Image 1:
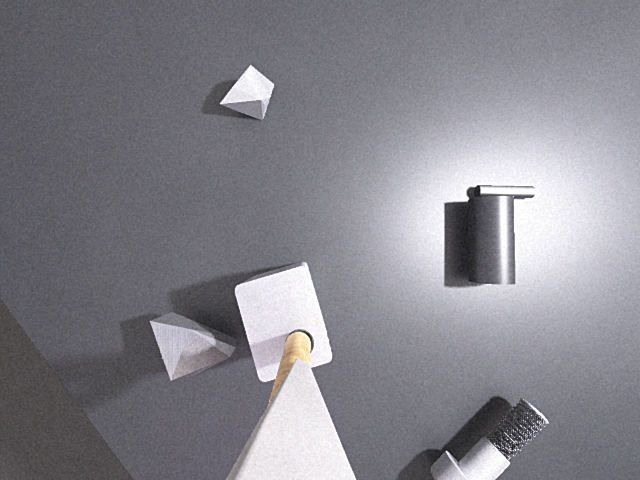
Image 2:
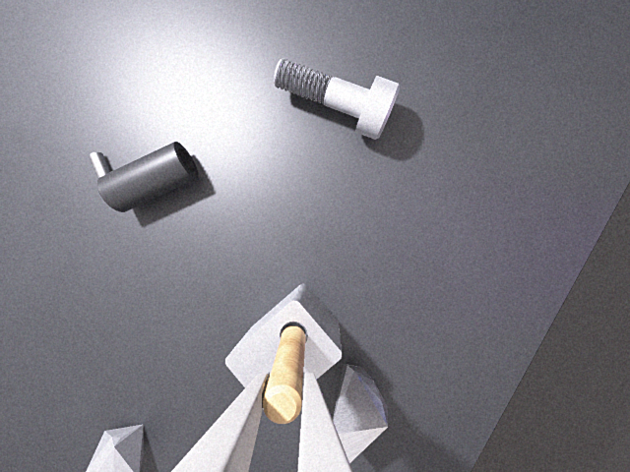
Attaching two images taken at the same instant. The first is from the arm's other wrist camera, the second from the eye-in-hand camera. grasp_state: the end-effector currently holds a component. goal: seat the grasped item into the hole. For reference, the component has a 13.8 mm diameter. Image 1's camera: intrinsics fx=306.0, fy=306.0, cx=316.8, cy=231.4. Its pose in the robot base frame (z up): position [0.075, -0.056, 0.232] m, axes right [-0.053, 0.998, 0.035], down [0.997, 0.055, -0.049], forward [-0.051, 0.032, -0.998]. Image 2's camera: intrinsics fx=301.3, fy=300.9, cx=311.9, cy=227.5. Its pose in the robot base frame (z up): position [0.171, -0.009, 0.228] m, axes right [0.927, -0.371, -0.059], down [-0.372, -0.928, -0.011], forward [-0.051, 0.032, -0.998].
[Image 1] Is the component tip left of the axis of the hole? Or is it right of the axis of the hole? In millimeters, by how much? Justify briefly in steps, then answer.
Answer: Tip at (298, 343), hole at (299, 343)
Gap along the axis ≈ 0.5 mm
Pushed straight in, it lands at (298, 342)
Its miss has a component of 1.5 px left
Scale that way ≈ 1.78 px/mm
Offset = 1.5 / 1.78 = 0.8 mm
Final answer: 0.8 mm left
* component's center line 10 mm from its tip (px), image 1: (297, 349)
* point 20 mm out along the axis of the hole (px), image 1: (298, 356)
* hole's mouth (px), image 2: (293, 335)
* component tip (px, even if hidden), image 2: (293, 337)
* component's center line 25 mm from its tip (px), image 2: (290, 355)
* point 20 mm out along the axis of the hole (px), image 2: (288, 349)
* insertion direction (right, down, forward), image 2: [0.06, 0.01, 1.00]
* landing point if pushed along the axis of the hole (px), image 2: (293, 336)
